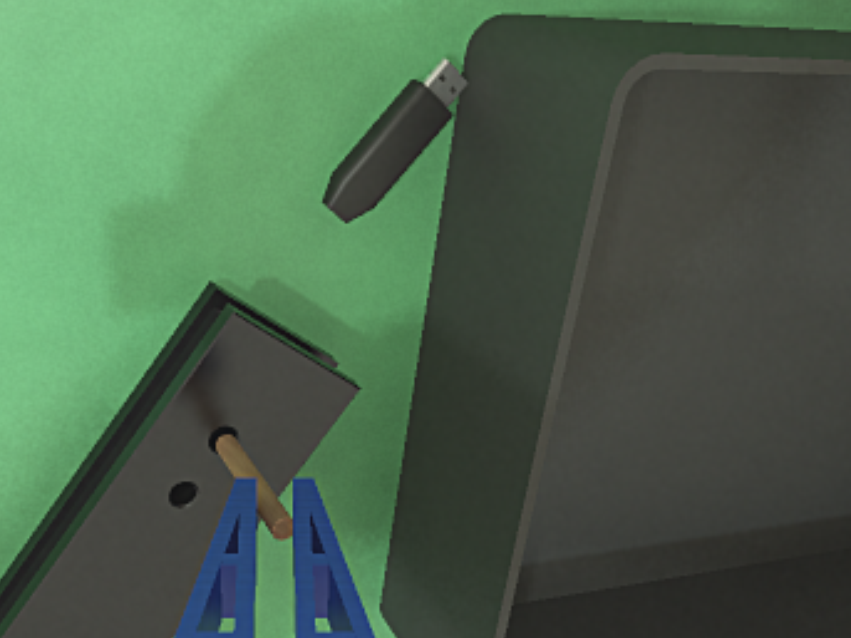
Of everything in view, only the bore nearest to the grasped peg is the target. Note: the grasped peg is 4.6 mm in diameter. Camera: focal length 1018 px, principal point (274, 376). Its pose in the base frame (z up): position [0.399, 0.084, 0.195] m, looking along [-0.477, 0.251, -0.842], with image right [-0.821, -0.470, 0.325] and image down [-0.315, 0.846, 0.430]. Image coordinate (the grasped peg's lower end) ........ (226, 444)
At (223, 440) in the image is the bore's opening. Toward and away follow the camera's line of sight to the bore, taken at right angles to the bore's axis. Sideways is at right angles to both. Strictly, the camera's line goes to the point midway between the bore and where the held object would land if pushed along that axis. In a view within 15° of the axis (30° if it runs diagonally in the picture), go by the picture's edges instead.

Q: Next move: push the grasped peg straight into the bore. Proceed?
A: No. Swing the grasped peg's rear end 2 degrees to the left and 3 degrees away from the viewer, pivoting on its tip. Then guide it straight in.

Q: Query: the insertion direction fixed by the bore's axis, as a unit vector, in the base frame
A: [0.00, 0.00, -1.00]

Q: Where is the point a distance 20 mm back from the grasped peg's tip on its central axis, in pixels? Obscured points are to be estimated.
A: (257, 489)

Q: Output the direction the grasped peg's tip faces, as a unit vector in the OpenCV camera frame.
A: [-0.34, -0.38, 0.86]

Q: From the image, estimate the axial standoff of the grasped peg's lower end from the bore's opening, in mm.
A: 2

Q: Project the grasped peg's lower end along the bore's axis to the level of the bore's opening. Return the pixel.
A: (223, 440)

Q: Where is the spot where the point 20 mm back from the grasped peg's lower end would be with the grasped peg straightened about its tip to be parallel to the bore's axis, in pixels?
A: (255, 495)

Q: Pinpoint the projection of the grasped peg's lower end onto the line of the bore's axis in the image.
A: (226, 443)
